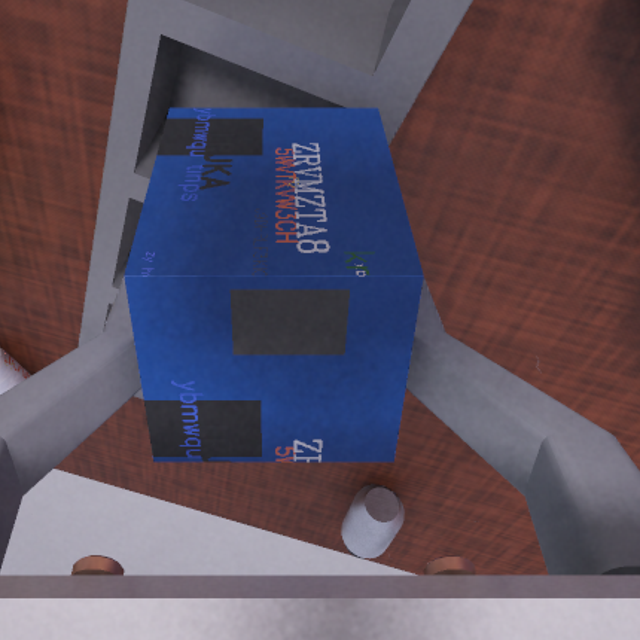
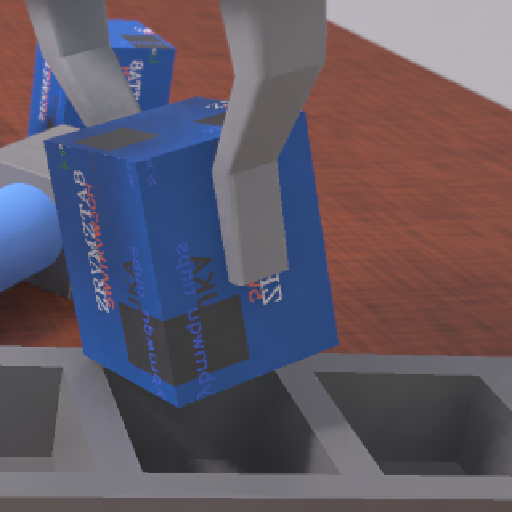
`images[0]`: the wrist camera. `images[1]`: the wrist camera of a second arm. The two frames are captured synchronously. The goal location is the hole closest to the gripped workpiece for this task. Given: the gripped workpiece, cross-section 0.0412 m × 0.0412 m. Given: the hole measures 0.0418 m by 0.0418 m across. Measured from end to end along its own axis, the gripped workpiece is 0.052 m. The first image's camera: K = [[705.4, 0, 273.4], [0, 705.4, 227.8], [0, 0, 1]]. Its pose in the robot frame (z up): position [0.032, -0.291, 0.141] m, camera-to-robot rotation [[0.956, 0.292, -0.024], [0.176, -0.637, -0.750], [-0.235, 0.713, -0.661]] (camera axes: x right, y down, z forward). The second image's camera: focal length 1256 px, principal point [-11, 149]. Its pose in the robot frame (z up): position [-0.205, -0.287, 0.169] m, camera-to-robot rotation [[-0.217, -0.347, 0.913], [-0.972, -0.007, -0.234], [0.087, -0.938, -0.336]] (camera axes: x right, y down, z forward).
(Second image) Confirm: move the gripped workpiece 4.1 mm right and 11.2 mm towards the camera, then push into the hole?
No. Swing the gripped workpiece's rear end 17.4 deg right and 3.7 deg towards the camera, pivoting on its leading end. Roll it 17.9 deg clockwise, as seen from its rear end. Then make that move, and slide it straight in.
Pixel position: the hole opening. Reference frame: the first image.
[234, 145]
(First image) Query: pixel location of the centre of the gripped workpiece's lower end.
[273, 195]
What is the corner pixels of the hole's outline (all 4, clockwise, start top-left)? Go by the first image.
[160, 34], [355, 111], [293, 234], [133, 173]
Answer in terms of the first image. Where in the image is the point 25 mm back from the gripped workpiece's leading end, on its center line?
[273, 268]
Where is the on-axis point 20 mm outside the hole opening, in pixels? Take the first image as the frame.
[207, 207]
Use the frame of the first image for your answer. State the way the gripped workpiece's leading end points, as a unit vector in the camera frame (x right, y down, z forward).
[0.00, -0.58, 0.81]
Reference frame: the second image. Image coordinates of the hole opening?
[214, 417]
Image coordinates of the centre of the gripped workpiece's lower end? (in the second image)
[206, 350]
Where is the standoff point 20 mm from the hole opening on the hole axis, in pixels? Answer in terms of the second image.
[228, 336]
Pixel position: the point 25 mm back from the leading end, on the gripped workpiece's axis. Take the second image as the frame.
[188, 245]
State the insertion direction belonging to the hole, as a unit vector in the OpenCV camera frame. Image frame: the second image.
[-0.09, 0.94, 0.34]
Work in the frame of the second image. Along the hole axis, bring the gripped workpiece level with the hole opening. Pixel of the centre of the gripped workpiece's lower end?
[200, 389]
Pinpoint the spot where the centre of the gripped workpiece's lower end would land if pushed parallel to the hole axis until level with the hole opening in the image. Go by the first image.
[284, 164]
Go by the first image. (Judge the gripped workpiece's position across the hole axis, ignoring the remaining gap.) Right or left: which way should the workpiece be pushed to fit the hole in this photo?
It should be pushed to the left.
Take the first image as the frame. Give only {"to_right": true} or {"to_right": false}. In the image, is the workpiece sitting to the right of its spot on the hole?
{"to_right": true}
